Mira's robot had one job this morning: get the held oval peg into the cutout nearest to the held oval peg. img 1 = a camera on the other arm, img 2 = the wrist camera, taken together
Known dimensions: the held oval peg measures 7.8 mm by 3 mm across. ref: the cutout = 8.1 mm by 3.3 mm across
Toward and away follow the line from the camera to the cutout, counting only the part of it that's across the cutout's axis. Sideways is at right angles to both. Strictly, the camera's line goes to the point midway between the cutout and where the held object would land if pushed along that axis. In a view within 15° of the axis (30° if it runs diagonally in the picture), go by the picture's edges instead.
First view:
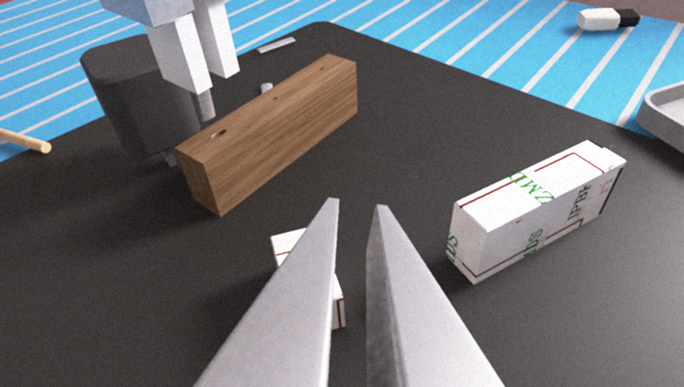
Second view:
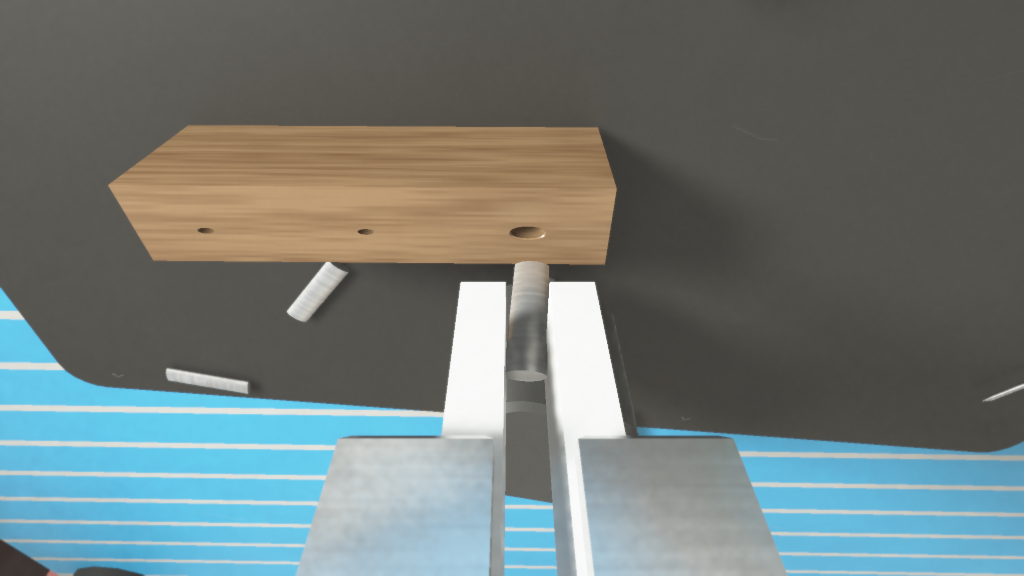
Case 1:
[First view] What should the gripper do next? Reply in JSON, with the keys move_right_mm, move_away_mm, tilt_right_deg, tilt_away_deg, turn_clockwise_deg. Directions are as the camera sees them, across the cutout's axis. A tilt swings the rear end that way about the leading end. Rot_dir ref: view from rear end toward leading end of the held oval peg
{"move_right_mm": 2.6, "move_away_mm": -2.4, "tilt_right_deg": -3, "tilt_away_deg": -2, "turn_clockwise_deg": 0}
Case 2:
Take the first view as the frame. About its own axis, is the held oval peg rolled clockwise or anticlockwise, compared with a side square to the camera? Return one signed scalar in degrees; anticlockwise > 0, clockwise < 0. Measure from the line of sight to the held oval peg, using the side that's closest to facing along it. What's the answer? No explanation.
32
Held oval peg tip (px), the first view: (208, 117)
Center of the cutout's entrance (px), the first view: (219, 133)
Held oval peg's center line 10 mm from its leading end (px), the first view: (204, 98)
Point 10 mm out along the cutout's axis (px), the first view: (213, 116)
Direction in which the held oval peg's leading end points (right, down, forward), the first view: [0.02, 0.76, 0.65]
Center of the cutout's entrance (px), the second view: (527, 233)
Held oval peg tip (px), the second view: (531, 266)
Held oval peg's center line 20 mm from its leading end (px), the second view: (528, 329)
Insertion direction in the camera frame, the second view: [0.01, -0.65, 0.76]
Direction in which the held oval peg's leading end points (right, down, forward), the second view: [0.07, -0.65, 0.76]
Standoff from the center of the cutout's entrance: 8.4 mm
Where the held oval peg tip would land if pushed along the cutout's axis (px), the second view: (531, 244)
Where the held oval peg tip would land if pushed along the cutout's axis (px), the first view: (212, 132)
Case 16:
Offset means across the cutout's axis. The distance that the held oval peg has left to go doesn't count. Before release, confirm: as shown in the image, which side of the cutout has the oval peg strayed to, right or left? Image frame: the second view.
Right
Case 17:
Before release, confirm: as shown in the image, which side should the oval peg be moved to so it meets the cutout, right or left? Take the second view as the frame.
Left
